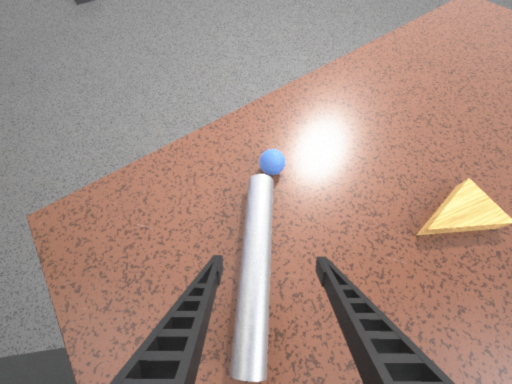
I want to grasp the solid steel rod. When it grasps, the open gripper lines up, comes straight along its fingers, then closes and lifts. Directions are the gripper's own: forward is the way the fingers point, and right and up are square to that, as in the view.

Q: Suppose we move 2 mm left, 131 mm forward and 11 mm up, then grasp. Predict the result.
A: It slips out of the fingers as they lift.

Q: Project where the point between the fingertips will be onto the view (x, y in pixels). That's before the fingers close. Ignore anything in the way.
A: (261, 191)

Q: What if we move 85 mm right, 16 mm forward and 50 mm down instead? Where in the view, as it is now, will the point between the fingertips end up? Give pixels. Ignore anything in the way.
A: (376, 309)

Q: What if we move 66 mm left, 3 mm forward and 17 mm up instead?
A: (164, 235)

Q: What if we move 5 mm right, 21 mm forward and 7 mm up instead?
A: (275, 238)

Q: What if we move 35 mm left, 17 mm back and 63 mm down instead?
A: (213, 363)

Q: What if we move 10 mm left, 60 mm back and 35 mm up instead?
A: (253, 273)

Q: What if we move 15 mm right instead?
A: (292, 263)

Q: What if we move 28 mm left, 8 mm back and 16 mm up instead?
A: (223, 245)

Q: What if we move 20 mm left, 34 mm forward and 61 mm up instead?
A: (241, 160)
